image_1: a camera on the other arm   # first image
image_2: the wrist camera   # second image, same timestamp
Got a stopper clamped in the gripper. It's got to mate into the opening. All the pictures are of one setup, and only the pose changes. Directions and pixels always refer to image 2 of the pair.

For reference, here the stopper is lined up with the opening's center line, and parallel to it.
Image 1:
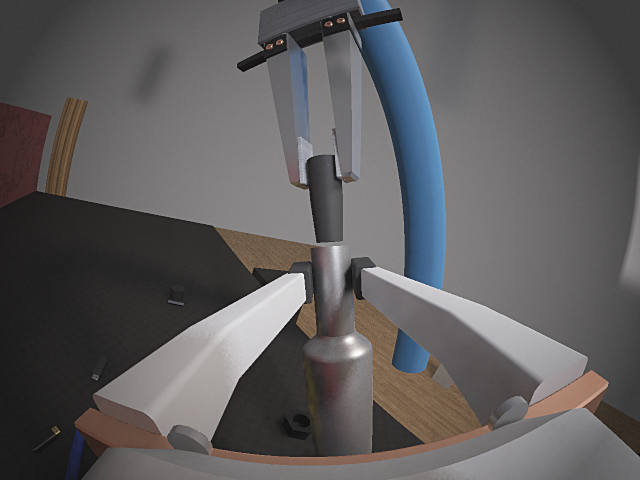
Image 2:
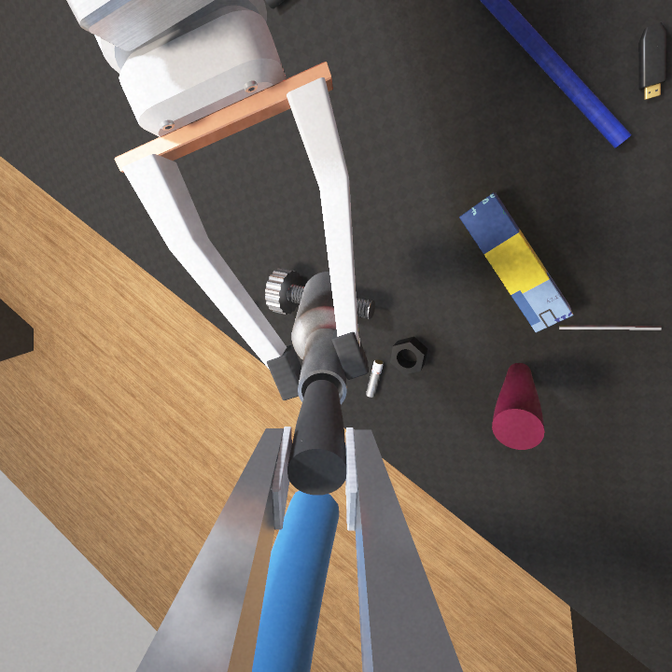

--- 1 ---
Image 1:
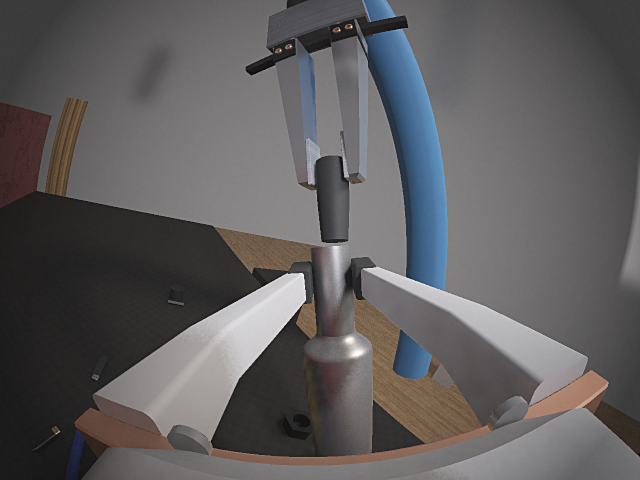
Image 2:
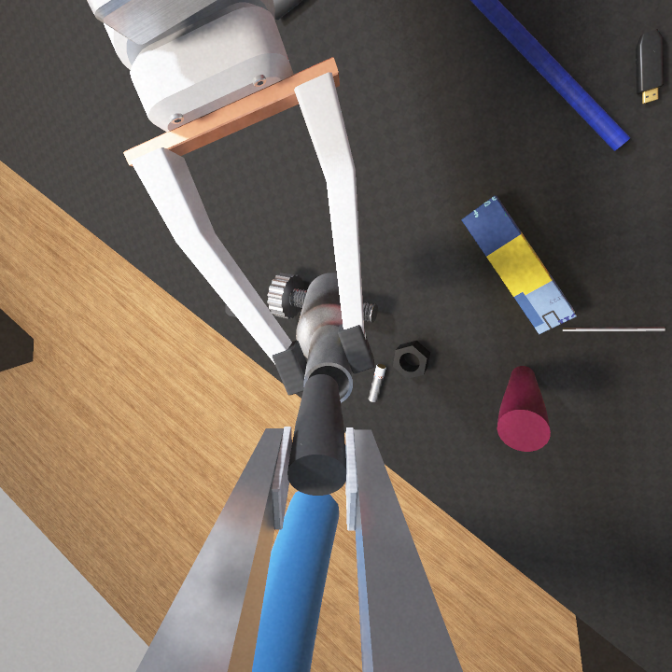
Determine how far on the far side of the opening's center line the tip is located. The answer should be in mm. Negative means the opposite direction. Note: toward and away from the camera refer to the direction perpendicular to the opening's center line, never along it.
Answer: 0.3
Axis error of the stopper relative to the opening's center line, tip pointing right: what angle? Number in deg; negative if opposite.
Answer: -1
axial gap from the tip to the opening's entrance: 2.7 mm

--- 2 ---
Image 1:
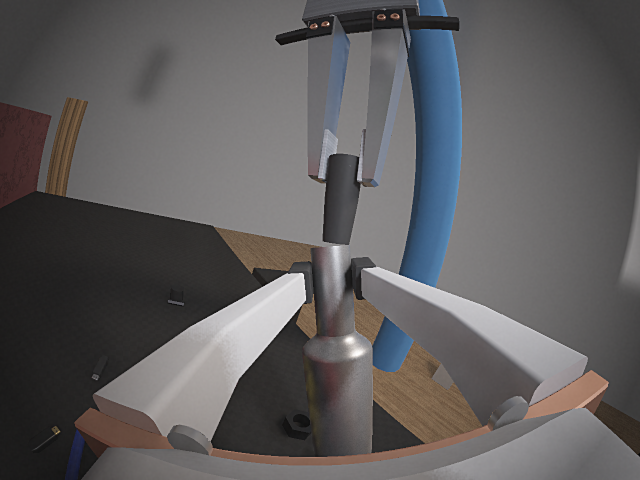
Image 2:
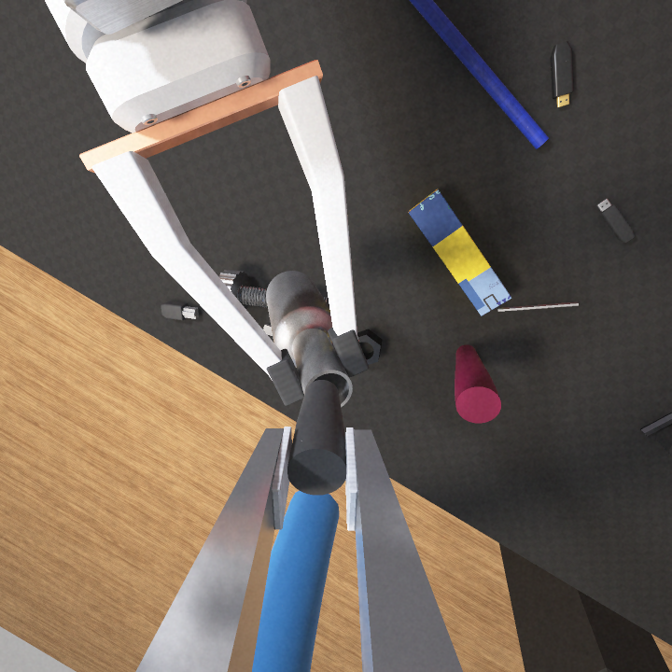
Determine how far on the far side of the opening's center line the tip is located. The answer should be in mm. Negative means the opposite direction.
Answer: -1.1
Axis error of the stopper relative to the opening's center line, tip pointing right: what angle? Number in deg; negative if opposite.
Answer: 12
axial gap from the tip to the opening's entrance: 1.7 mm

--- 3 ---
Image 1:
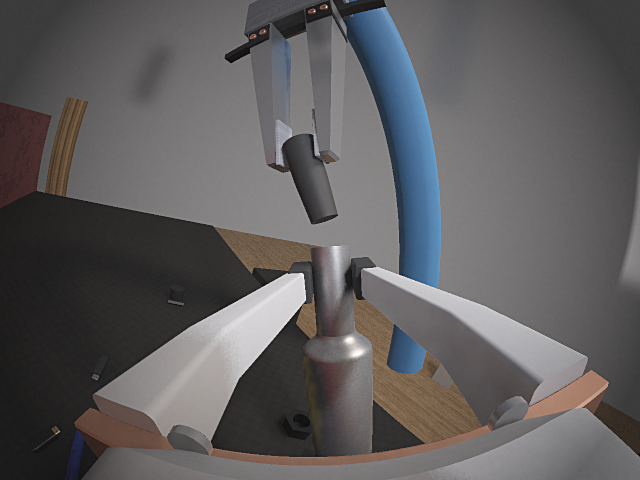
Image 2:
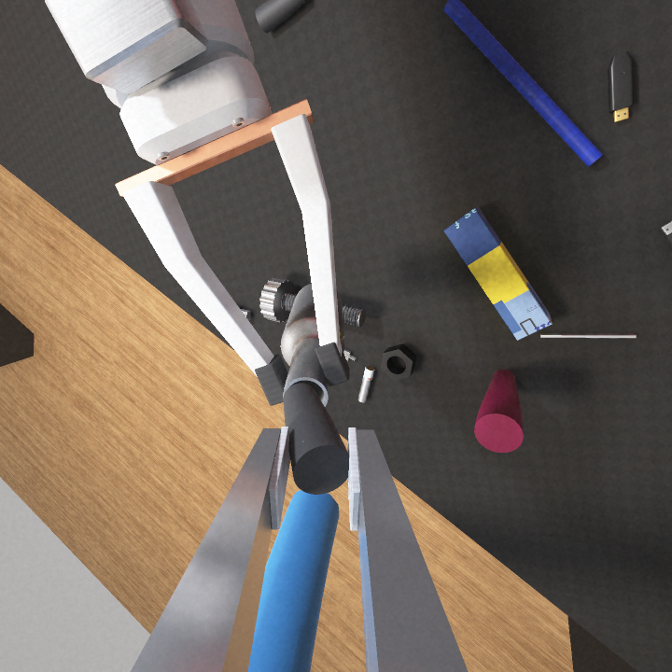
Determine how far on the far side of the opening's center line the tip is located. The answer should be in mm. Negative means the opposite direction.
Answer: -7.7
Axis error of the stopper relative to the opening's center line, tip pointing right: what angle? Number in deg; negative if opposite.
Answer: -14
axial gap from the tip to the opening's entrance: 13.6 mm
